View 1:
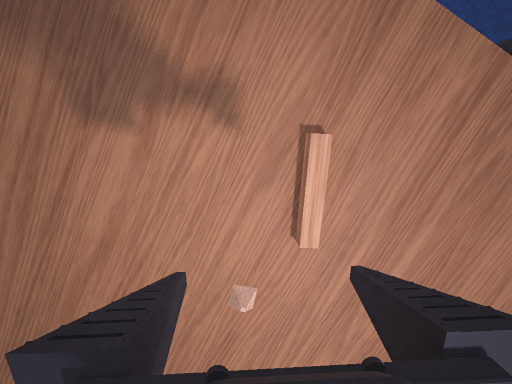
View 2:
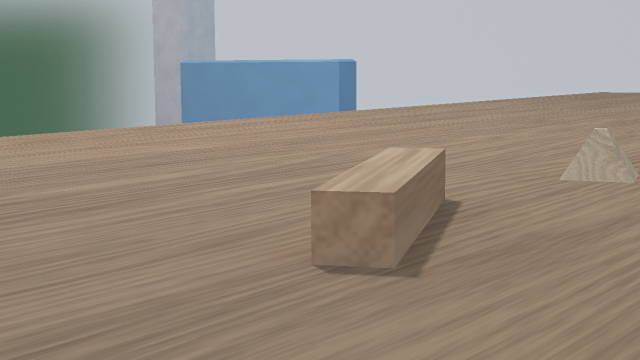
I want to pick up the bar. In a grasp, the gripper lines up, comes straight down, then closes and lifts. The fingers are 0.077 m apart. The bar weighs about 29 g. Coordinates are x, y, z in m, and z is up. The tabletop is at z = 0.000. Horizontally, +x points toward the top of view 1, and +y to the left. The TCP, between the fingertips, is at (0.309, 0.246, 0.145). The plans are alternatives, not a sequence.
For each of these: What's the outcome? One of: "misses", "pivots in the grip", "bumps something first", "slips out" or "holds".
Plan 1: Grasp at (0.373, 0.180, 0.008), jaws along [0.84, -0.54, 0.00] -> slips out
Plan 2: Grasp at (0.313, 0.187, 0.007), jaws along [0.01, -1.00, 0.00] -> holds
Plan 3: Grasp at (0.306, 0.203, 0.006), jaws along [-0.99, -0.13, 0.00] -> bumps something first
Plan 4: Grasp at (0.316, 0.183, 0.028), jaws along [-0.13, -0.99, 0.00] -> misses
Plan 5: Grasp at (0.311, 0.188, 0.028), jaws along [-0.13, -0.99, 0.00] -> misses
